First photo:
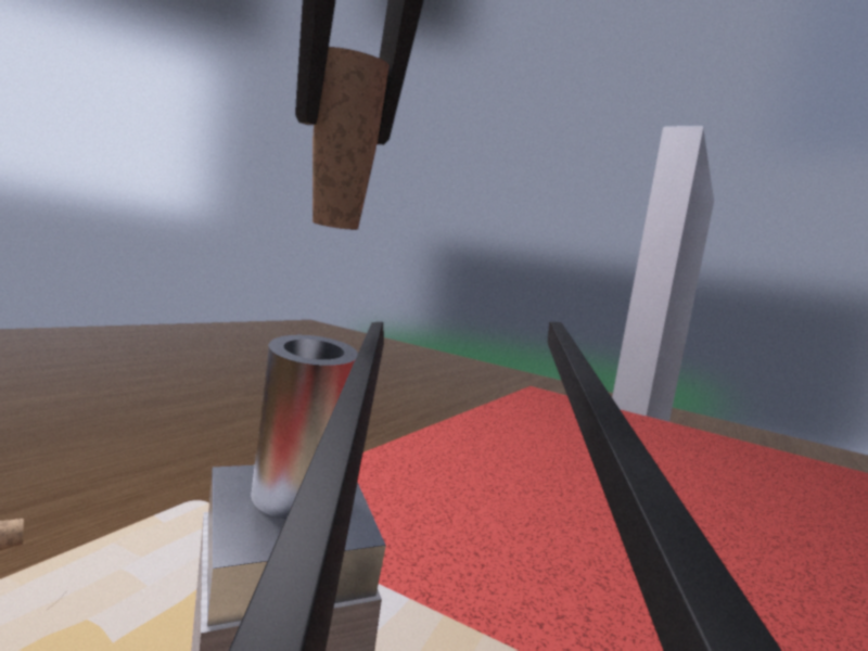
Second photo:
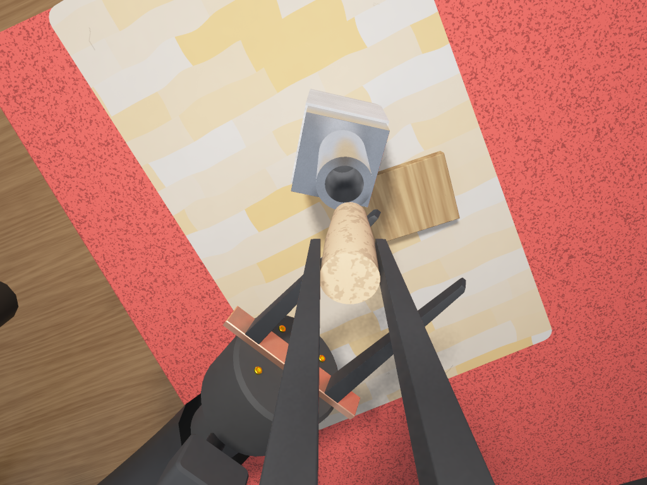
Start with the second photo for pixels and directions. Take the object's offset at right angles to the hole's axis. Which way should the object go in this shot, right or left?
It should go left.
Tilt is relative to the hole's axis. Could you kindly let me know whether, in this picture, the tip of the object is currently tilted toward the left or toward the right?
The tip is tilted toward the right.
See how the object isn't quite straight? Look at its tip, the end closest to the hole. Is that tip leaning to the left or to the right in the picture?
Right
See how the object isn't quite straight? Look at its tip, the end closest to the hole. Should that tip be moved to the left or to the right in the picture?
Left
